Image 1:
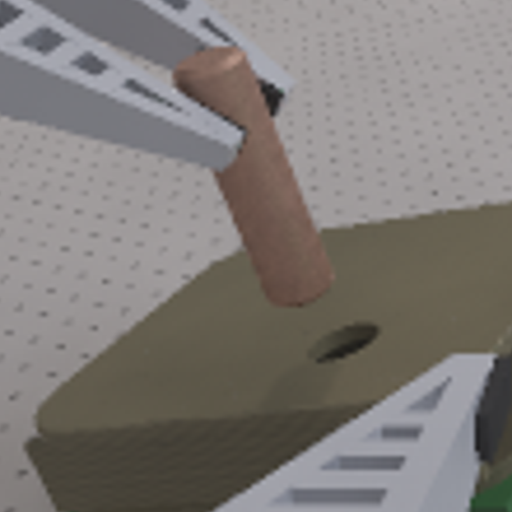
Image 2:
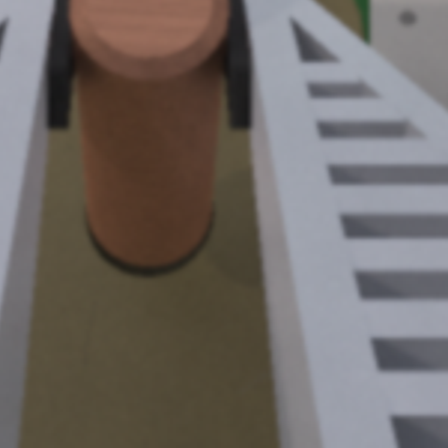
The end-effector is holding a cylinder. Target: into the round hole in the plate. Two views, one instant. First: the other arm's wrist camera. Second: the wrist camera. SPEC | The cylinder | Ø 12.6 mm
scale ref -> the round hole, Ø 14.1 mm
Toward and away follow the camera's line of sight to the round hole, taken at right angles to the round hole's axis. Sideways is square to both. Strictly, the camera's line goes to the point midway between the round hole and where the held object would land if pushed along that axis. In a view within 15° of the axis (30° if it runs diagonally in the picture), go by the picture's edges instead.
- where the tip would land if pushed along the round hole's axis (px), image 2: (160, 241)
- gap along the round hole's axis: 11.7 mm
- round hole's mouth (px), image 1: (343, 342)
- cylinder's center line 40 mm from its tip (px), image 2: (149, 38)
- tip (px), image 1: (303, 292)
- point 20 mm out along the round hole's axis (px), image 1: (305, 247)
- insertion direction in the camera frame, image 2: [0.10, 0.50, 0.86]
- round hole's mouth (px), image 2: (149, 212)
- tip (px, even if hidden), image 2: (149, 209)
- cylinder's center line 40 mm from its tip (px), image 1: (221, 96)

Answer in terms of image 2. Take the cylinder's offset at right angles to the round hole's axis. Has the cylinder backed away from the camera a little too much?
No

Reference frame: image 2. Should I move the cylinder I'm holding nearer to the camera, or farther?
I should move it farther.

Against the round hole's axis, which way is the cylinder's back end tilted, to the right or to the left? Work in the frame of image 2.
right

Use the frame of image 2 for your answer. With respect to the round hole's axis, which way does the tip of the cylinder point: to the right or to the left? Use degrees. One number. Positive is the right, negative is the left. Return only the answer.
-7
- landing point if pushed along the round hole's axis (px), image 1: (325, 347)
